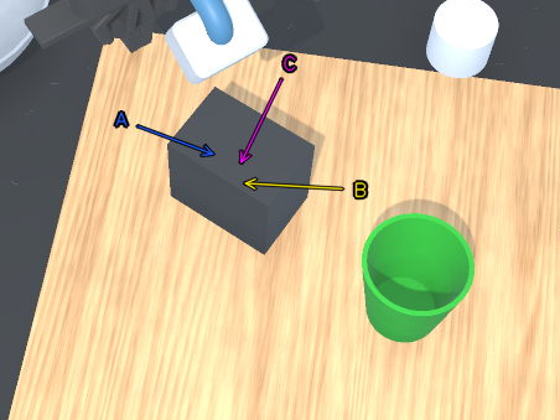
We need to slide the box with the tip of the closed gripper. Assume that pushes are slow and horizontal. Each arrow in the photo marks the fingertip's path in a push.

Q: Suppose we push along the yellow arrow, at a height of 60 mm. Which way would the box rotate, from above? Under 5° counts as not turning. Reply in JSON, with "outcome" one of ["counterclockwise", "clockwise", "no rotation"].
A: {"outcome": "clockwise"}
